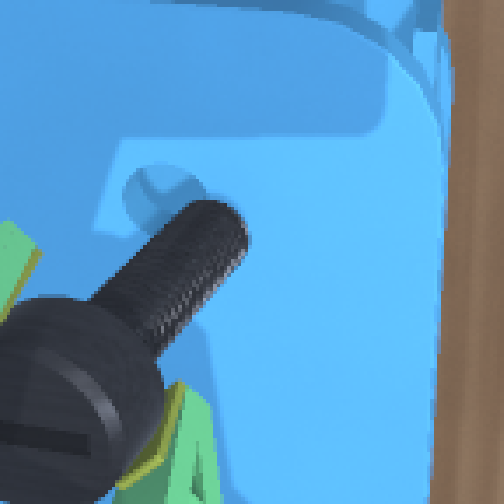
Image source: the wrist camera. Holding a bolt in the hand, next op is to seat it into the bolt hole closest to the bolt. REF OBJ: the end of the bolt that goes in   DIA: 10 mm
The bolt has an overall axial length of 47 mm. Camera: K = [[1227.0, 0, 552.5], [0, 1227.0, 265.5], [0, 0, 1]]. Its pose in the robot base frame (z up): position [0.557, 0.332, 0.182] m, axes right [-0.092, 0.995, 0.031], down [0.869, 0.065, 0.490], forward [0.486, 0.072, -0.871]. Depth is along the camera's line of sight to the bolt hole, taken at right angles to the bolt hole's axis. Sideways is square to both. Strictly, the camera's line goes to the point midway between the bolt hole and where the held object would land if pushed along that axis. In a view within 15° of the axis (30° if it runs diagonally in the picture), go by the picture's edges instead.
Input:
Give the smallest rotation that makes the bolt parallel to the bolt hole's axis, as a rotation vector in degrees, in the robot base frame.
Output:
[-10, 3, 0]
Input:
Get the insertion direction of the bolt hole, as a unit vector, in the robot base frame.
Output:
[0.00, 0.00, -1.00]
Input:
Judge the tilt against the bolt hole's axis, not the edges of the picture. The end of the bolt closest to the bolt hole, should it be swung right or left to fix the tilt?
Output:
It should be swung left.
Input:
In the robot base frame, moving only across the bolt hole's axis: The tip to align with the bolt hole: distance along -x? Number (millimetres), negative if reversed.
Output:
-0.5
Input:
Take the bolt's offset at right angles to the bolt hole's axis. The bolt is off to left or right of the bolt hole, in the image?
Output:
Right
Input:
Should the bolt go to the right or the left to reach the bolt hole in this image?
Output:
The left
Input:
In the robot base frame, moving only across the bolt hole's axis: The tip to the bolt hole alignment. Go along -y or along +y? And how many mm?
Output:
-y, 8.0 mm
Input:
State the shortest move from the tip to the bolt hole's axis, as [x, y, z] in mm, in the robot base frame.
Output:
[0.5, -8.0, 0.0]
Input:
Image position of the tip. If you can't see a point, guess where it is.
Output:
x=214, y=233
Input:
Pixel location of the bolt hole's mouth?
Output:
x=166, y=202
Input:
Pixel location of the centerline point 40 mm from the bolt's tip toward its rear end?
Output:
x=60, y=394
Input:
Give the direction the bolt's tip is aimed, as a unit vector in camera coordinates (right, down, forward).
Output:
[0.13, -0.42, 0.90]
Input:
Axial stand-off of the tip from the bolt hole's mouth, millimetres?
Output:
8.5 mm
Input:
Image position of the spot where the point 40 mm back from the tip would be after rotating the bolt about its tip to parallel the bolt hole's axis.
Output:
x=129, y=421
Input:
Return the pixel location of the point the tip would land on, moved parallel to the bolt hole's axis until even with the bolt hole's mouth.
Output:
x=227, y=203
